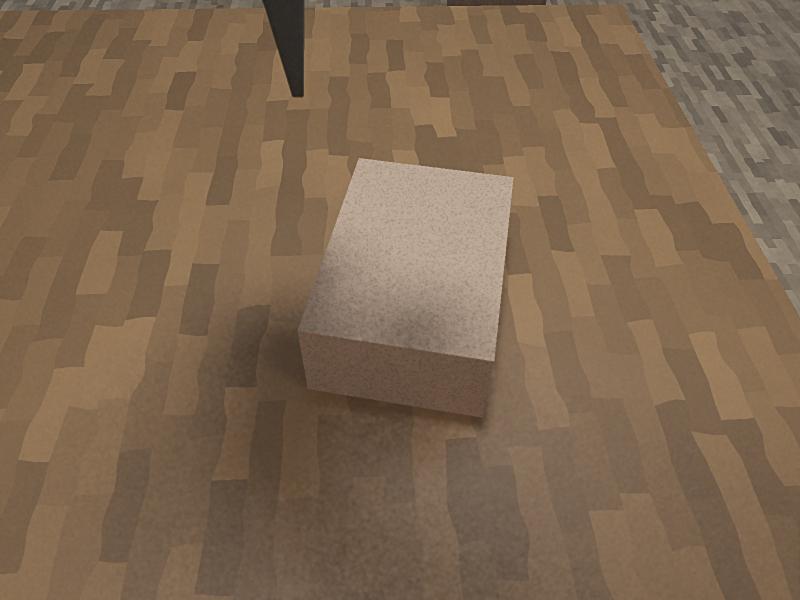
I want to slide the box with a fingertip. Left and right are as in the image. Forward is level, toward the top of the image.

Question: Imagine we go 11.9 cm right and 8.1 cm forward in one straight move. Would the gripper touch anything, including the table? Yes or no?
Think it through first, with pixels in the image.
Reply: Path of the gripper's tip: (298, 94) to (561, 3)
Height above the table: 18.0 cm to 18.0 cm
Nothing is in the way.
Answer: No
